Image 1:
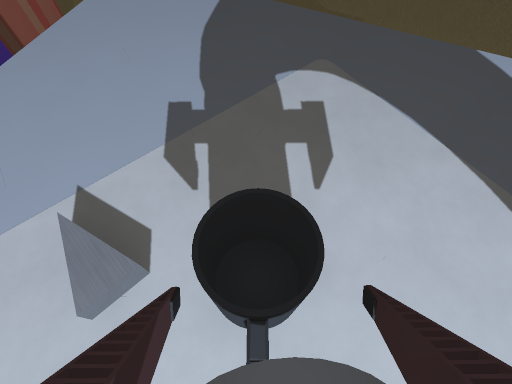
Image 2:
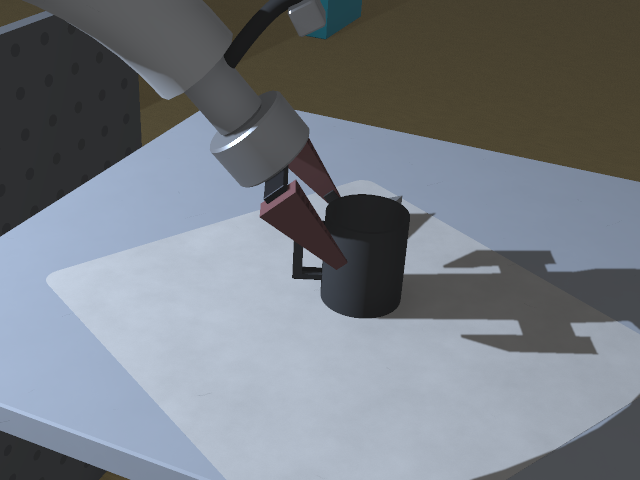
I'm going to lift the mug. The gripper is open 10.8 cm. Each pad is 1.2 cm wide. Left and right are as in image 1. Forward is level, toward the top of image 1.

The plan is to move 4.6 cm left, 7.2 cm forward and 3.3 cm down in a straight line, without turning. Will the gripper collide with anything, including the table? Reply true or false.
true
